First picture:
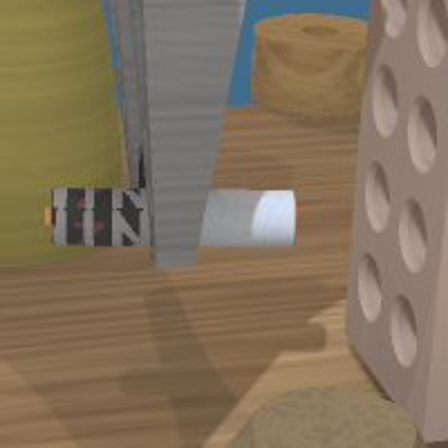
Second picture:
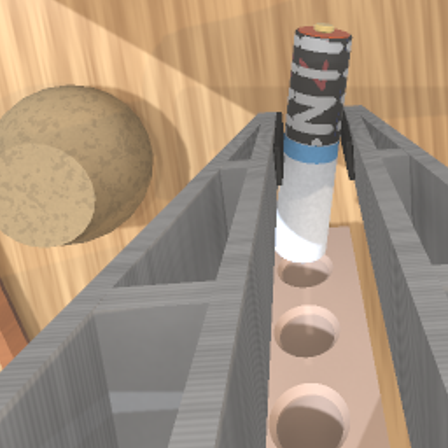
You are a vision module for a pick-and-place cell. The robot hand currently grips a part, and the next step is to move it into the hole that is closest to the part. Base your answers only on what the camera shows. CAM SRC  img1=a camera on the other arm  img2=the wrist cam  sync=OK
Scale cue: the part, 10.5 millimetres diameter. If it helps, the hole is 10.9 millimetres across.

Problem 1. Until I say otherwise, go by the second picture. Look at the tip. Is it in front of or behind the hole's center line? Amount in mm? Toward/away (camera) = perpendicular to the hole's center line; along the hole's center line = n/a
3.3 mm behind
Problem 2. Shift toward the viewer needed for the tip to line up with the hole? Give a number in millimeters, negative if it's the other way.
3.3
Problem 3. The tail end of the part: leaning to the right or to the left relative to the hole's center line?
Right
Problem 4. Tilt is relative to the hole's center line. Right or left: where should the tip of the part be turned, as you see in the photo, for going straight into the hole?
right
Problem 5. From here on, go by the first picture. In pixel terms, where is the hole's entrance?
[377, 196]
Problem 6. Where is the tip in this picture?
[293, 219]
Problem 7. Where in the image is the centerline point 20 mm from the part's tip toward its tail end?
[184, 217]
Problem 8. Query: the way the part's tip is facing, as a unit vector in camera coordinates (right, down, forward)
[1.00, 0.01, 0.07]
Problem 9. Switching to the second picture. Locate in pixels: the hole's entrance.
[306, 329]
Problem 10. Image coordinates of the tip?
[299, 247]
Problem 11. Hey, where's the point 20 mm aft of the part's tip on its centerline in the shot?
[310, 154]
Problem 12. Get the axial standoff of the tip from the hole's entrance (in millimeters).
16.0
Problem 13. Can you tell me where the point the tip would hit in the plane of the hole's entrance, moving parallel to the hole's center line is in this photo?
[305, 316]
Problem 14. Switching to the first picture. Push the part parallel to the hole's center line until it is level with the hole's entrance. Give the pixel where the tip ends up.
[375, 213]
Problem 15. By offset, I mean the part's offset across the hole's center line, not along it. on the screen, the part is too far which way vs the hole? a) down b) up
a
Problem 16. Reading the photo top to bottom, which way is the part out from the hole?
Toward the bottom
